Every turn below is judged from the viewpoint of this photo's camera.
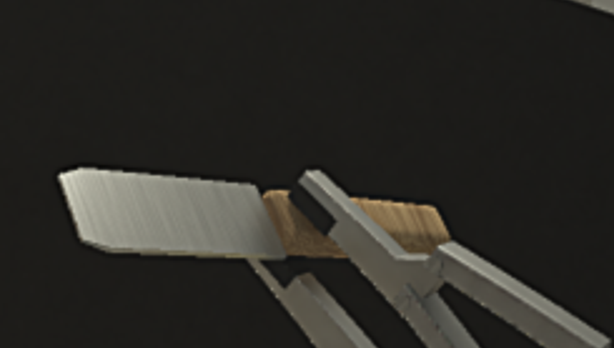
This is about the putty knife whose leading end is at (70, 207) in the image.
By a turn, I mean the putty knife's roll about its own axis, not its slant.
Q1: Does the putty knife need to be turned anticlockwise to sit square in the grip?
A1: yes
